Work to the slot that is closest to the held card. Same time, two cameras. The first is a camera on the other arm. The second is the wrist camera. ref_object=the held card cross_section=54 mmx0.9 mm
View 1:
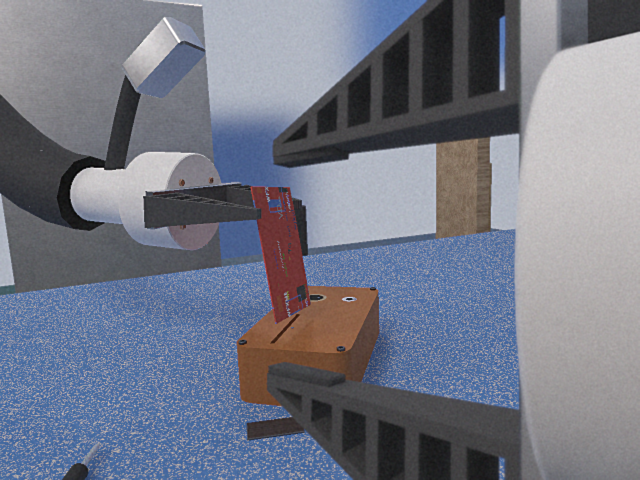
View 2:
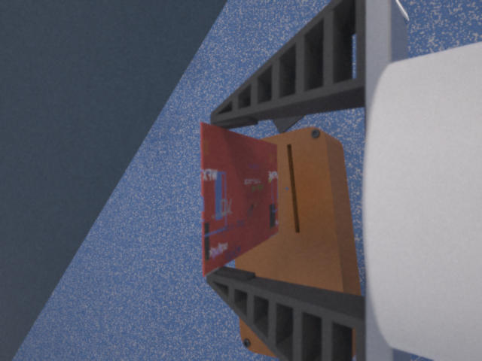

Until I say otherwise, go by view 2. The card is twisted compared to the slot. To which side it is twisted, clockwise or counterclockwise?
Clockwise
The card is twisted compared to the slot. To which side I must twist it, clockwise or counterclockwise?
Counterclockwise
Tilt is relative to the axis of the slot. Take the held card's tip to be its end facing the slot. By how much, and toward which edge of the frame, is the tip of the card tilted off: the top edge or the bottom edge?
4° toward the top edge
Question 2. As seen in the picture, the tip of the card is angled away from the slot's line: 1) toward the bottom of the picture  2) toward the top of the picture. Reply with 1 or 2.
2
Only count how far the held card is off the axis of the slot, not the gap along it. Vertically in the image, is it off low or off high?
Low
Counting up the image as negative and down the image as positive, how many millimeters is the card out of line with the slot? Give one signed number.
+1.6 mm
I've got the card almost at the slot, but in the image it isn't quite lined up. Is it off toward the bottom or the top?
bottom
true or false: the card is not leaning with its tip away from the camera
false
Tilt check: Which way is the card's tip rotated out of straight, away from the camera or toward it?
The tip is rotated 11° away from the camera.
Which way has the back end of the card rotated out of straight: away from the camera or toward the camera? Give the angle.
Toward the camera, 11°
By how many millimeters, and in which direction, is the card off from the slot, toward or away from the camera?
6.0 mm away from the camera
